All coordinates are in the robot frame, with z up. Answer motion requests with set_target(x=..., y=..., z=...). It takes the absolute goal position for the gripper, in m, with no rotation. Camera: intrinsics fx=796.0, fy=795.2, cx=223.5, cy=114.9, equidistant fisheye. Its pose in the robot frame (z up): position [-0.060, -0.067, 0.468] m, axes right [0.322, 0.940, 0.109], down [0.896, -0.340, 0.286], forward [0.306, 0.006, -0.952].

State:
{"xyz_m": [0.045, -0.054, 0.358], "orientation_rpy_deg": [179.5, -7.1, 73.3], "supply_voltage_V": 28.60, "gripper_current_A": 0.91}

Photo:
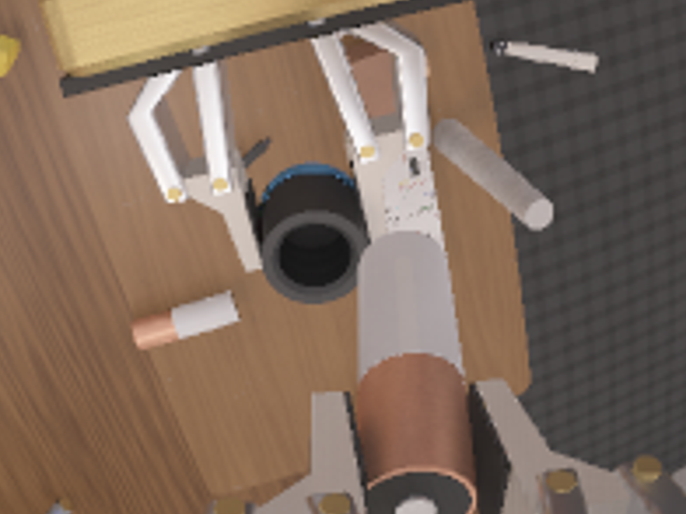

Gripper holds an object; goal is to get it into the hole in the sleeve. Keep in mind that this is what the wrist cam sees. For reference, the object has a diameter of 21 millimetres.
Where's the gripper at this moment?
[0.045, -0.054, 0.358]
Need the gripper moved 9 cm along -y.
set_target(x=0.045, y=-0.144, z=0.358)
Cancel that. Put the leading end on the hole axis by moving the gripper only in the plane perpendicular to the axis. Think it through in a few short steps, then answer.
Now at [0.045, -0.054, 0.358]
Move by [0.020, -0.025, -0.005]
x: 0.045 + 0.020 = 0.065
y: -0.054 - 0.025 = -0.079
z: 0.358 - 0.005 = 0.353
Final answer: set_target(x=0.065, y=-0.079, z=0.353)
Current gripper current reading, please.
0.91 A
